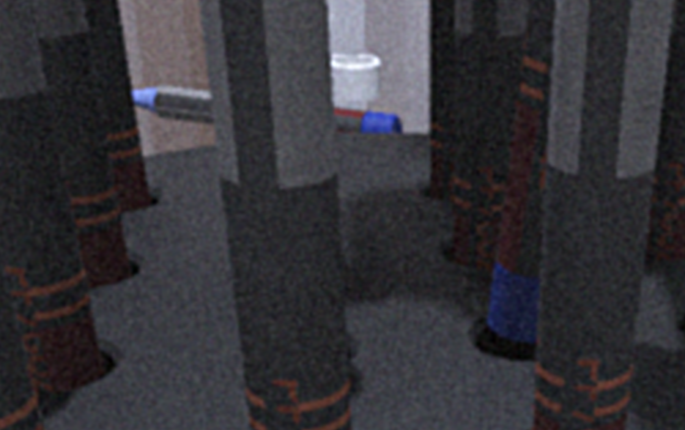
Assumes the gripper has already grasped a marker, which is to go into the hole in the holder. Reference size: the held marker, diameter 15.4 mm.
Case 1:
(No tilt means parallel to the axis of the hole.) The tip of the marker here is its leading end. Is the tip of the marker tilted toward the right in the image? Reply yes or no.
no
